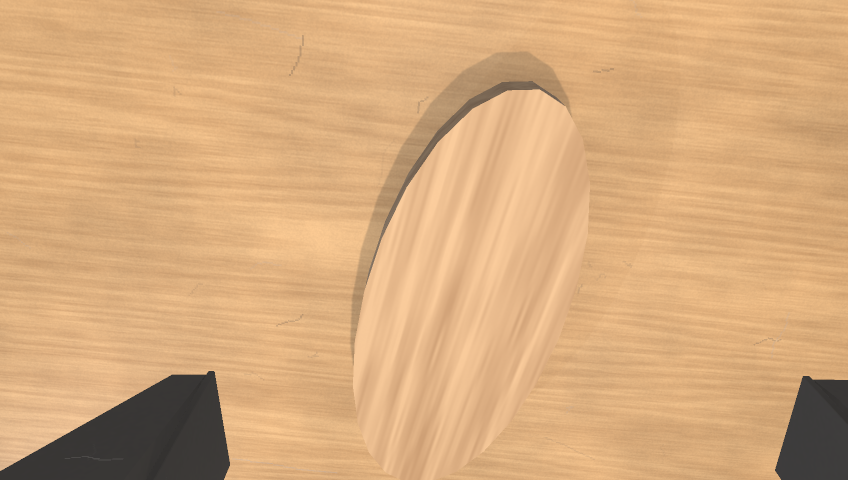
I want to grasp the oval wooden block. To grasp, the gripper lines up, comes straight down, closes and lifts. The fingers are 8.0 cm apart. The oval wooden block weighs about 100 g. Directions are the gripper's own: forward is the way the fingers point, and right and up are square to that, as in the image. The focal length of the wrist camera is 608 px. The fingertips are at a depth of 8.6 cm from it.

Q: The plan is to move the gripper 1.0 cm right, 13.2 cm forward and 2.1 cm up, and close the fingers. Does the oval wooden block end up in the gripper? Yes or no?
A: No
